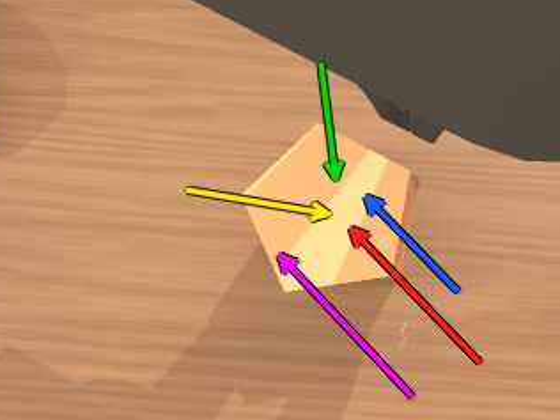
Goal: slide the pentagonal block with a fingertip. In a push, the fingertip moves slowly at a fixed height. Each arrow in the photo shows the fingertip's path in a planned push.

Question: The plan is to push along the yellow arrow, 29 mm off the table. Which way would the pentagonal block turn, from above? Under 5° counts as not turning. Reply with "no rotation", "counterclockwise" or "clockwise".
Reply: no rotation
